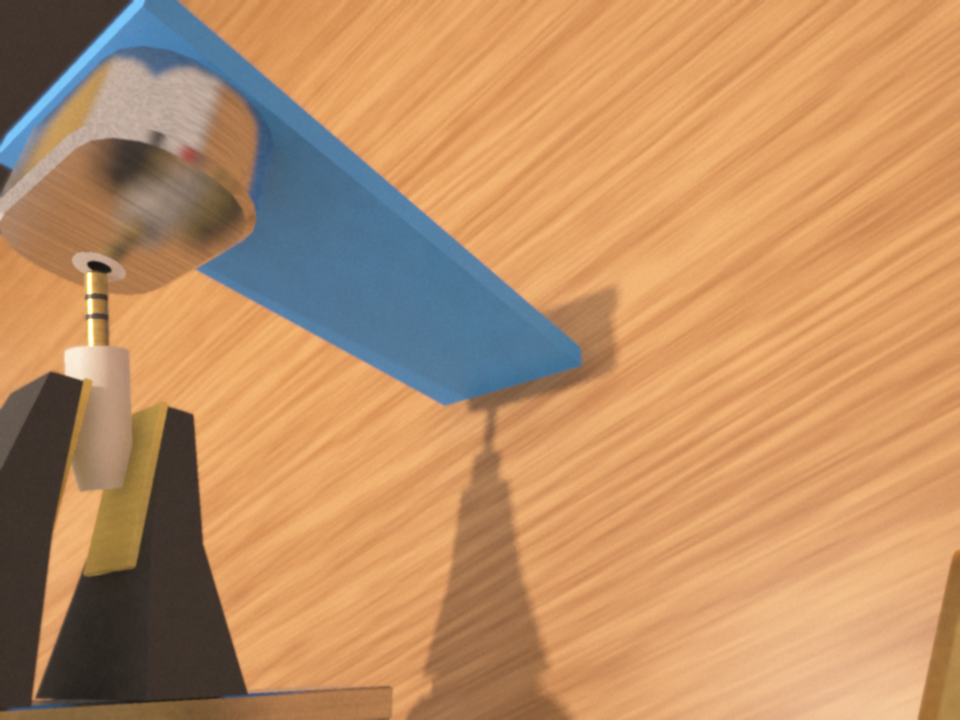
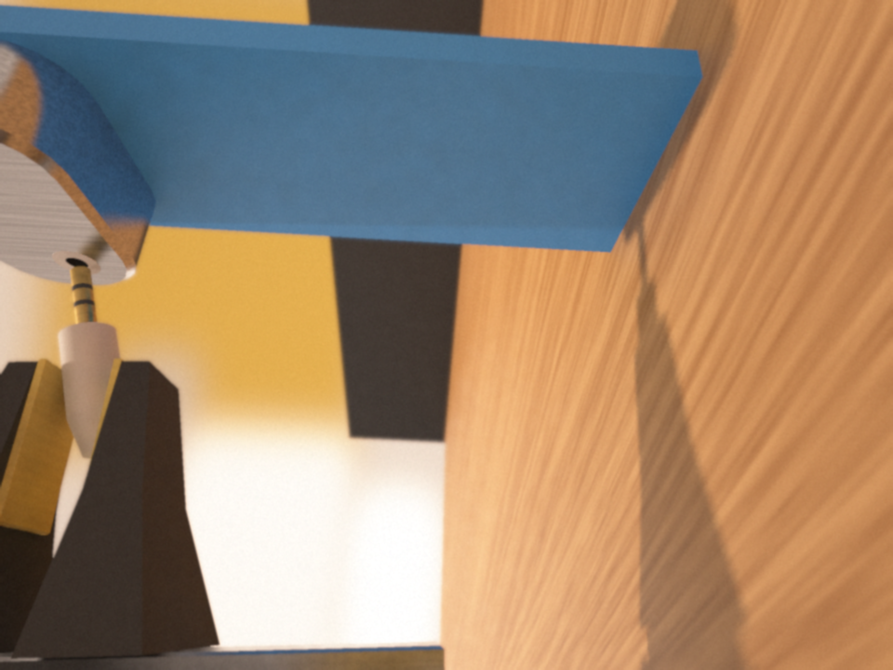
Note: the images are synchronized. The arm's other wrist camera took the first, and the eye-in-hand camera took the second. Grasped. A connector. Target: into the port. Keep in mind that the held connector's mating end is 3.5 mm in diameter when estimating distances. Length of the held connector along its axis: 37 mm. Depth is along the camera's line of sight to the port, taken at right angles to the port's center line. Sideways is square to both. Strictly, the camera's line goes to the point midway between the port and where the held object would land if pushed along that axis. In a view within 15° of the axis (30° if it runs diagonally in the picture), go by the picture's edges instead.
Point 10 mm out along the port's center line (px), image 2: (60, 308)
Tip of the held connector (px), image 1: (96, 272)
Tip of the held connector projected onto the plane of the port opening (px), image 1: (97, 270)
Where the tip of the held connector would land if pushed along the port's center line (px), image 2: (81, 266)
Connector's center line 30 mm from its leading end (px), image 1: (100, 445)
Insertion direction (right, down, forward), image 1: [0.01, -0.88, 0.48]
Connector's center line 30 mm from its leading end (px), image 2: (97, 414)
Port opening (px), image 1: (99, 267)
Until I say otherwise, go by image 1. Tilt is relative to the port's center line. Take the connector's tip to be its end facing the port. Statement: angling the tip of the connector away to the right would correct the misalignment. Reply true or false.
true
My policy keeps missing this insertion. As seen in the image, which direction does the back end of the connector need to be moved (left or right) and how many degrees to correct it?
Left, 17 degrees
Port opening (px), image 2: (77, 262)
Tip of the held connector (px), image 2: (80, 268)
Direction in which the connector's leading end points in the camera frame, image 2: [-0.30, -0.90, 0.32]
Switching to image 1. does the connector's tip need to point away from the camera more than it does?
yes
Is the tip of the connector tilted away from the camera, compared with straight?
No
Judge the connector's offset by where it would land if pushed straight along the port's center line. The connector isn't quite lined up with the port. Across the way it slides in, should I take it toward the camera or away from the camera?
toward
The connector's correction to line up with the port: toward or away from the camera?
Toward
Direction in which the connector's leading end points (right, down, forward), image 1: [-0.12, -0.98, 0.16]
